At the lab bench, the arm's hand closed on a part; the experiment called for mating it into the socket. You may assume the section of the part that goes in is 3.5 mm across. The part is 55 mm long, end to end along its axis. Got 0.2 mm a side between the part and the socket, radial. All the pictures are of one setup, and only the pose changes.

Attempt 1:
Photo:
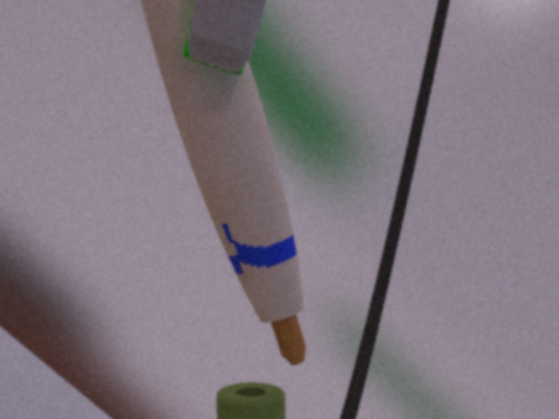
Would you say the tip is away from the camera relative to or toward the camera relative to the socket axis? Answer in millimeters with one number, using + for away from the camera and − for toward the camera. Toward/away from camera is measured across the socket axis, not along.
1.4
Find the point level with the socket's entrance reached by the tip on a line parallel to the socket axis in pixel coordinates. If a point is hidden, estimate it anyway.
(297, 388)
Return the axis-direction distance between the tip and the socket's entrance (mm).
3.6 mm

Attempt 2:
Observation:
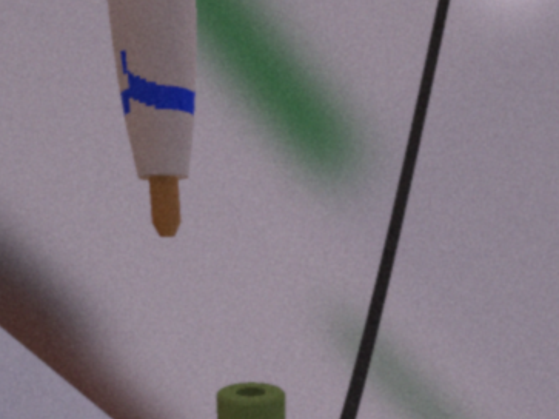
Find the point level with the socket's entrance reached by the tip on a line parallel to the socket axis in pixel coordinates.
(175, 392)
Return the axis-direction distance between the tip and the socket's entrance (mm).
19.8 mm

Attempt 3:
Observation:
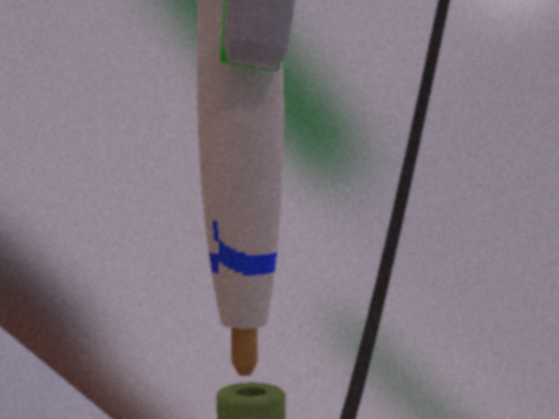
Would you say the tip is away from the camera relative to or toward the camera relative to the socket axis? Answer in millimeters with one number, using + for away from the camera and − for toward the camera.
1.7
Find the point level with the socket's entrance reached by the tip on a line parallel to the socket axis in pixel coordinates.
(245, 387)
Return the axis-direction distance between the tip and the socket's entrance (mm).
1.9 mm

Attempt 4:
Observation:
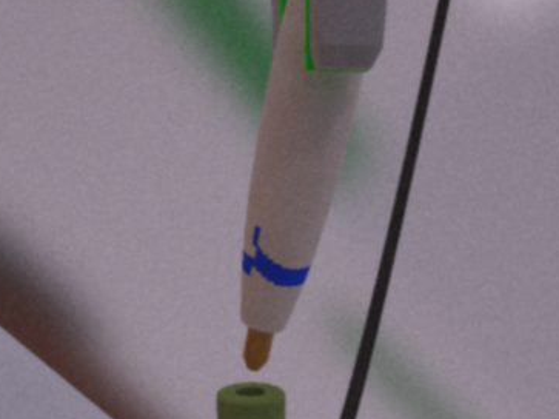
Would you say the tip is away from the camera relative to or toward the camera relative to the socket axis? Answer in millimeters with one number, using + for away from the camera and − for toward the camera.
2.7
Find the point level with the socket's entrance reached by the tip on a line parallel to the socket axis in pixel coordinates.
(253, 385)
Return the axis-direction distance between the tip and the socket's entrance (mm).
2.5 mm

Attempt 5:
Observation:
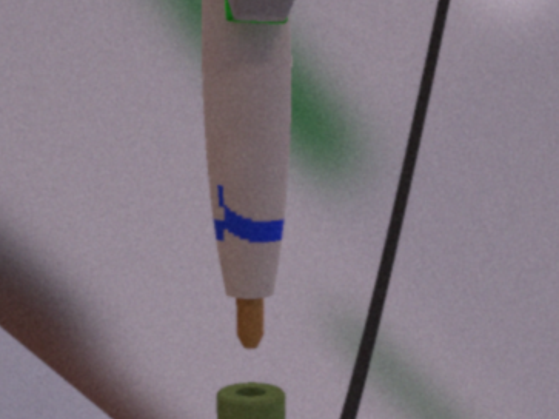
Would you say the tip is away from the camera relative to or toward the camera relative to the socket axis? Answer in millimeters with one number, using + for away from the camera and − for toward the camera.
0.0
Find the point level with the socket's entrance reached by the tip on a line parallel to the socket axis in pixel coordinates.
(251, 391)
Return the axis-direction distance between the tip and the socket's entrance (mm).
6.0 mm

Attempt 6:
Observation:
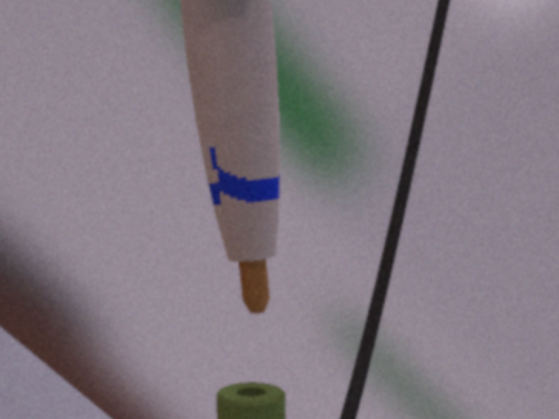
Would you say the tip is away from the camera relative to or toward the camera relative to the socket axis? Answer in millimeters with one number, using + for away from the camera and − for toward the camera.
0.5
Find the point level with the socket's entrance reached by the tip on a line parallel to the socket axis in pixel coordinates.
(258, 390)
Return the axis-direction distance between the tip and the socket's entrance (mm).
10.4 mm

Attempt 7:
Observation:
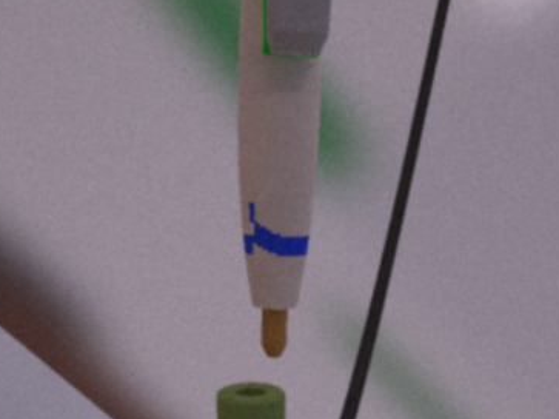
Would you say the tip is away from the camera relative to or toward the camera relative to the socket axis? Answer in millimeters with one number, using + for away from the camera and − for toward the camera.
4.5
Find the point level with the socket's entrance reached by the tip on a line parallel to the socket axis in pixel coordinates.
(273, 381)
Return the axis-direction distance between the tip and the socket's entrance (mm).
3.6 mm
